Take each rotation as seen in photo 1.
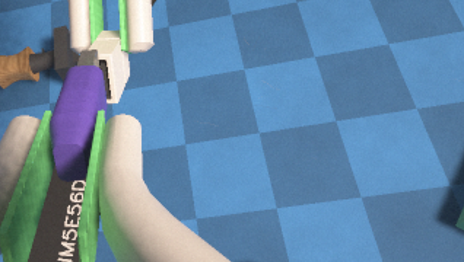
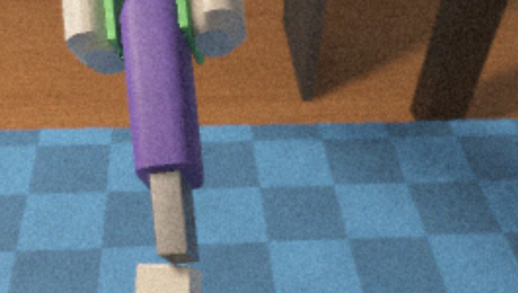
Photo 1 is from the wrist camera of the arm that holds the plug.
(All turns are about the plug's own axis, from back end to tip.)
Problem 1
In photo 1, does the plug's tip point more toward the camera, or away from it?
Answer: away
